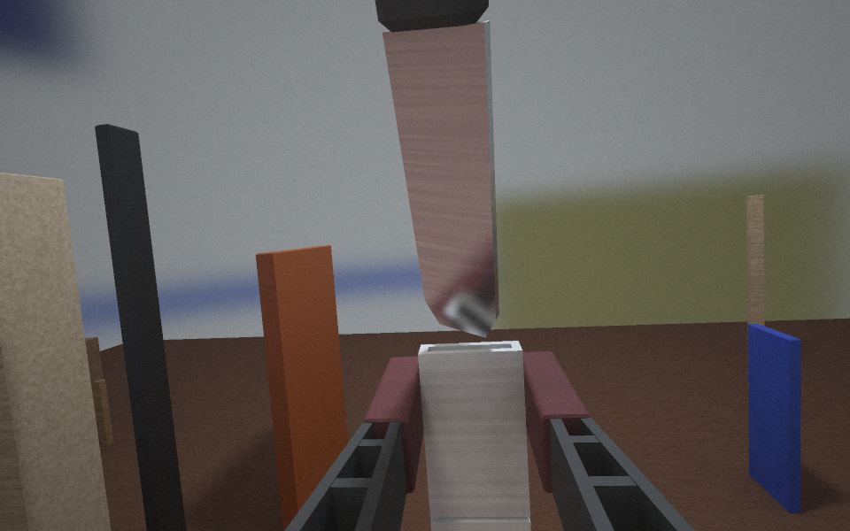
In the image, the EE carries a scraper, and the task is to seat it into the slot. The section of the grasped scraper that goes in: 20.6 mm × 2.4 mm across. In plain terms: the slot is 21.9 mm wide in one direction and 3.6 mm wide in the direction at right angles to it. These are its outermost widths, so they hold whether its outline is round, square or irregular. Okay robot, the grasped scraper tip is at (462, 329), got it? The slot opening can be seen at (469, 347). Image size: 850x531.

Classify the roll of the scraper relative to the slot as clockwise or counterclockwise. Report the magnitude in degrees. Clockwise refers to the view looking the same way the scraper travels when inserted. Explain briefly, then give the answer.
Across its leading end, its midline runs from (440, 322) to (486, 336)
Matched to the slot, that would run from (437, 331) to (488, 327)
So it's rolled about 27° clockwise
=> clockwise, 27°
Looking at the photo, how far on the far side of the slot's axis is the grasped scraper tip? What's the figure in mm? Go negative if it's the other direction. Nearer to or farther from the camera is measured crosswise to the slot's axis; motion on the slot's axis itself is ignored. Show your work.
Leading end at (462, 329), slot at (469, 347)
Gap along the axis ≈ 3.4 mm
Pushed straight in, it lands at (463, 341)
Its miss has a component of 6.1 px farther from the camera
Scale that way ≈ 1.14 px/mm
Offset = 6.1 / 1.14 = 5.4 mm
=> +5.4
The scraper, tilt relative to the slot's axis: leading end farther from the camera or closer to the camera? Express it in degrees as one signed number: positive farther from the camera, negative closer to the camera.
+28
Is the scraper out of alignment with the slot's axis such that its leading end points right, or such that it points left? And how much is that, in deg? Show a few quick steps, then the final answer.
Leading end at (462, 329)
50 mm back along its center line: (445, 154)
If it were straight, that would be at (451, 143)
The difference has a component of 5.0 px left
At about 4.26 px/mm, that's 5.0 / 4.26 = 1.2 mm
Its tail end leans asin(1.2 / 50) = 1° that way, so its leading end points right
=> right, 1°
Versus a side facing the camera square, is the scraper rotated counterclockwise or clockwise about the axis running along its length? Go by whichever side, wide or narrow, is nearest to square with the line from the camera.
clockwise
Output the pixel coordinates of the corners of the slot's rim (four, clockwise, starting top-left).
(428, 346), (510, 343), (512, 347), (427, 351)
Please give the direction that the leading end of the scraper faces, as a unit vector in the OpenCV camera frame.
[0.13, 0.82, 0.56]
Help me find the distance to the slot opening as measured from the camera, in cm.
11.4 cm
